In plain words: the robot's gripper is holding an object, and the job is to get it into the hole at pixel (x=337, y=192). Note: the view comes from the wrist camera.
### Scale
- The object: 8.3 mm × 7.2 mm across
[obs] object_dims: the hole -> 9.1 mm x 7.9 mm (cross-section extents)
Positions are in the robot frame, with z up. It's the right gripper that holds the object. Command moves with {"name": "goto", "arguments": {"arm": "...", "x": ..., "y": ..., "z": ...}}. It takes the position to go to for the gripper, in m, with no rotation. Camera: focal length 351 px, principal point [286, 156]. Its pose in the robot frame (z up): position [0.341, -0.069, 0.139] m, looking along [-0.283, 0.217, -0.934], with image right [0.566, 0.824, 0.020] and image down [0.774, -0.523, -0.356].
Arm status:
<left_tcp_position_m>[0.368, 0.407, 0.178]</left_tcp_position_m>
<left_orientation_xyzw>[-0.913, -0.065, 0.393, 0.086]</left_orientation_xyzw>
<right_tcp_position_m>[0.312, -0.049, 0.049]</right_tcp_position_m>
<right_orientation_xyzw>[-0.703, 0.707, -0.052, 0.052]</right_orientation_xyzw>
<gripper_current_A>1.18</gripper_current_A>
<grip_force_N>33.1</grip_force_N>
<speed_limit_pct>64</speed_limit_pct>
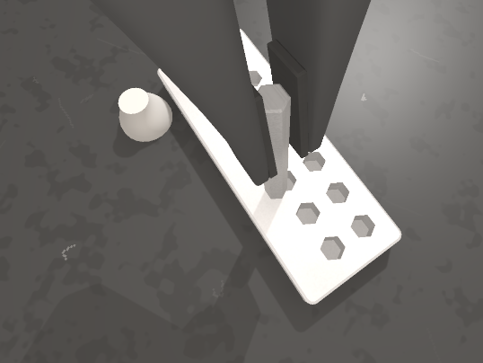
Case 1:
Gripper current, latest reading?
1.18 A
